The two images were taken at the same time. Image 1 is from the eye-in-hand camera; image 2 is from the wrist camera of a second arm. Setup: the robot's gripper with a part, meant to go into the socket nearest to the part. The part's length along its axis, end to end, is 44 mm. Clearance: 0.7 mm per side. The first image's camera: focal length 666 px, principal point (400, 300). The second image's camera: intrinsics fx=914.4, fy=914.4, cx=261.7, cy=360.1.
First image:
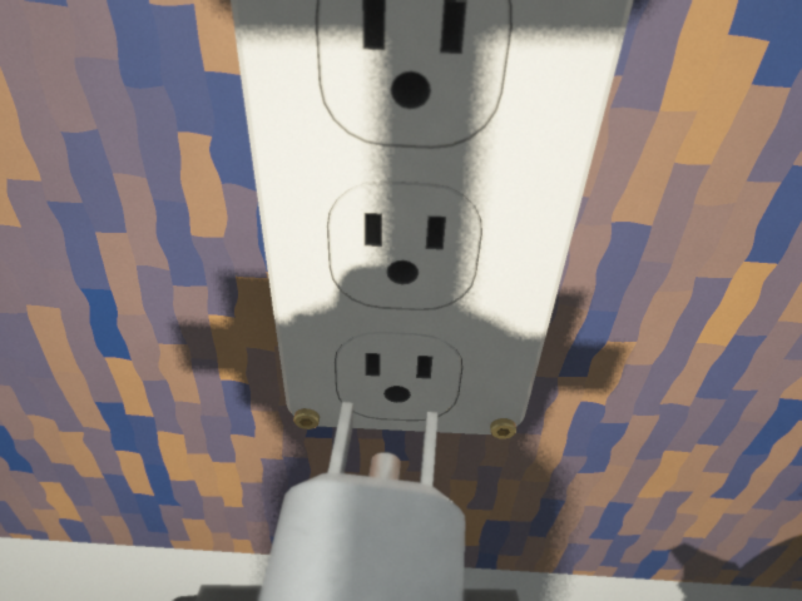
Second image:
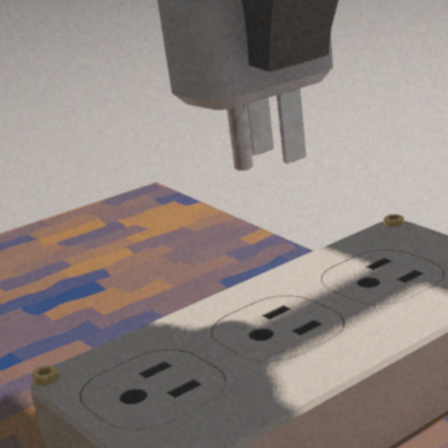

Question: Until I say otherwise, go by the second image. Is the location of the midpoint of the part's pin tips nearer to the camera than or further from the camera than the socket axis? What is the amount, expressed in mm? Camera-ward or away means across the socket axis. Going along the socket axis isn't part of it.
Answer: further, 0.5 mm
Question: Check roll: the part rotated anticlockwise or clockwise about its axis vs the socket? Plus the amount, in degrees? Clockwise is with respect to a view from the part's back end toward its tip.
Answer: clockwise, 1 degree
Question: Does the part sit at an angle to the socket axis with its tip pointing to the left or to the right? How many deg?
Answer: right, 2 degrees
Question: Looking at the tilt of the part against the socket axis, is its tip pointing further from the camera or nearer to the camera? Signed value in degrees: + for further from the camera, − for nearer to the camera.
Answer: -3
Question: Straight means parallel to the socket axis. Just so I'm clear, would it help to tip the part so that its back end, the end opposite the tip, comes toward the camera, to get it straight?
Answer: Yes
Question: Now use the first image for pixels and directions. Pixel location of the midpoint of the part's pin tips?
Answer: (387, 437)
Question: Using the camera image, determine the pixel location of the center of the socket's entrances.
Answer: (403, 251)
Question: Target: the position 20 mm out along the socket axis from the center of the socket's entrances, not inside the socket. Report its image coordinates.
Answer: (399, 318)
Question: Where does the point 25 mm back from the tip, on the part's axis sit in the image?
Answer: (366, 596)
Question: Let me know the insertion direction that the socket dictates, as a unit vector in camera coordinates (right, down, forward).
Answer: [0.04, -0.68, 0.73]
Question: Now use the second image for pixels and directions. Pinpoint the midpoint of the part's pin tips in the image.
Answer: (262, 162)
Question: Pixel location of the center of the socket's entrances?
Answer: (277, 326)
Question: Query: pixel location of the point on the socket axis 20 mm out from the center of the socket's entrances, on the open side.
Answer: (272, 260)
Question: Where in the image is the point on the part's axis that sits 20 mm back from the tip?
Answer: (253, 79)
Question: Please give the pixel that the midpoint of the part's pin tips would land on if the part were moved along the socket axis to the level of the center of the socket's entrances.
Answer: (274, 325)
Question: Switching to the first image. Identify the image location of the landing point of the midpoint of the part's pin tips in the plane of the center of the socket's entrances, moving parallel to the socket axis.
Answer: (399, 252)
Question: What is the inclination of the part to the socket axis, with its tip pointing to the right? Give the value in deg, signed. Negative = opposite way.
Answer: +4
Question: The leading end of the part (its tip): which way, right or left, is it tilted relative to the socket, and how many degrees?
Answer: Right, 4°
